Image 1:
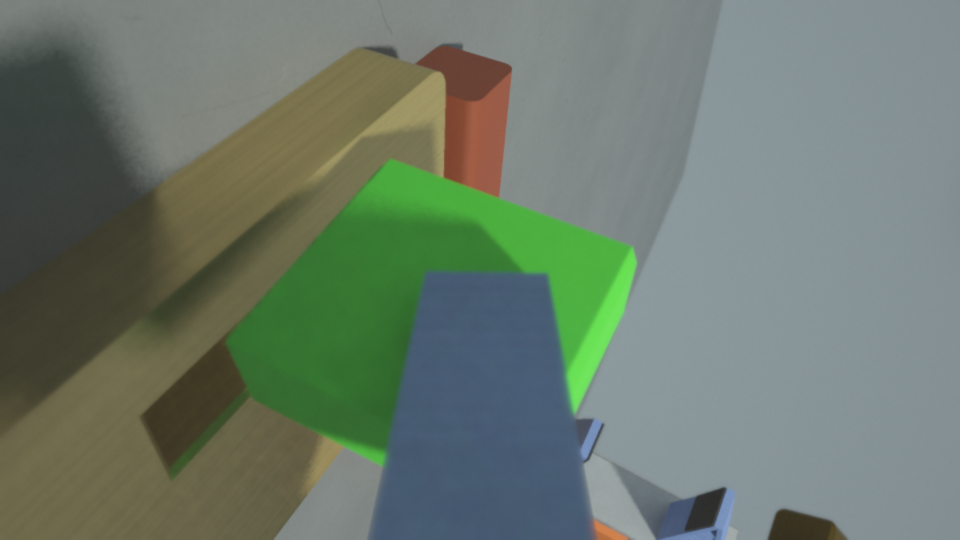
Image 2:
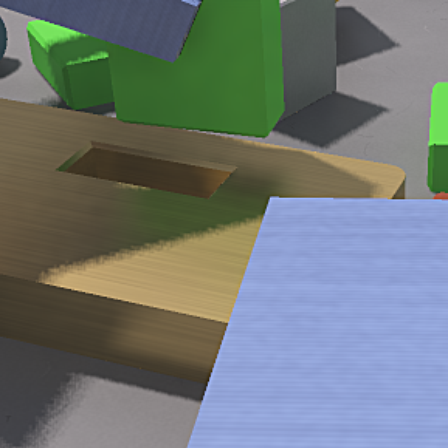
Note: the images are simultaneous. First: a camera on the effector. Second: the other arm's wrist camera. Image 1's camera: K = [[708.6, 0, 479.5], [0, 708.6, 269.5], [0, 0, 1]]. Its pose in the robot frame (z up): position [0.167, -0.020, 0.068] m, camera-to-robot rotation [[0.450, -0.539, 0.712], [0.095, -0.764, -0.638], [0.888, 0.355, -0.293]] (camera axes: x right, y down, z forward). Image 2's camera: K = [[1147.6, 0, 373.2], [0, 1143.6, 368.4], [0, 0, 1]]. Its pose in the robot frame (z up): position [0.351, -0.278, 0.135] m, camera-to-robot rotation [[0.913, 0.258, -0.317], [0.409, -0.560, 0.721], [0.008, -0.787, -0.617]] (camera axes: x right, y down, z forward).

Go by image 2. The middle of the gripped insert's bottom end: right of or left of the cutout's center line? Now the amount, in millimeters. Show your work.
Leading end at (201, 120), cutout at (146, 168)
Gap along the axis ≈ 6.8 mm
Pushed straight in, it lands at (204, 148)
Its miss has a component of 59.4 px right
Scale that way ≈ 4.6 px/mm
Offset = 59.4 / 4.6 = 12.9 mm
Final answer: 12.9 mm right

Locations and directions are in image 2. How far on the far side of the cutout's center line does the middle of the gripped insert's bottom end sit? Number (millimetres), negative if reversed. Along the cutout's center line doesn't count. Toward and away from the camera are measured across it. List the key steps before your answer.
Image 2: leading end at (201, 120), cutout at (146, 168)
Image 1: leading end at (318, 269), cutout at (254, 350)
Let g be the gap along the axis, d the offset away from image 2's camera, and s the offset to the right in image 2
s ≈ 12.9 mm
In image 2 it looks 9.3 mm out along the axis: 0.89 g + 0.46 d - 0.01 s = 9.3
In image 1 it looks 2.0 mm out along the axis: 0.86 g - 0.51 d - 0.01 s = 2.0
Solving: g = 6.8 mm, d = 7.3 mm
Final answer: +7.3

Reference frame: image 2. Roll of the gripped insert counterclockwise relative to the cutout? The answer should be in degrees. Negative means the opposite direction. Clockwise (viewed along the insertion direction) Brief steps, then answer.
Across its leading end, its midline runs from (133, 112) to (271, 127)
Matched to the cutout, that would run from (137, 109) to (268, 131)
So it's rolled about 7° counterclockwise
Final answer: +7
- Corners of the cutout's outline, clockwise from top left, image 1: (148, 415), (324, 245), (331, 303), (175, 471)
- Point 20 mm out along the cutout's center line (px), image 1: (375, 409)
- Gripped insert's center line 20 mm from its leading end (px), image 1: (451, 327)
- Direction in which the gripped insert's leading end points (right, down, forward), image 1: [-0.89, -0.35, 0.29]
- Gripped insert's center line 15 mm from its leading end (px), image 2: (195, 54)
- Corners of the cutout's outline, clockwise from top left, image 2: (61, 169), (91, 143), (231, 168), (205, 195)
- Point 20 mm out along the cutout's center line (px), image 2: (135, 81)
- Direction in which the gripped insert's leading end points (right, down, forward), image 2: [-0.01, 0.79, 0.62]
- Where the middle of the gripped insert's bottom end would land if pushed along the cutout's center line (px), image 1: (275, 251)

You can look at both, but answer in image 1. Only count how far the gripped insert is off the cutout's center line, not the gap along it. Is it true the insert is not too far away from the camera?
Yes

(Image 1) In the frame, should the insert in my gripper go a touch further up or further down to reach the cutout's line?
down

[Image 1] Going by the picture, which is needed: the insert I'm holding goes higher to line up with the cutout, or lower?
lower
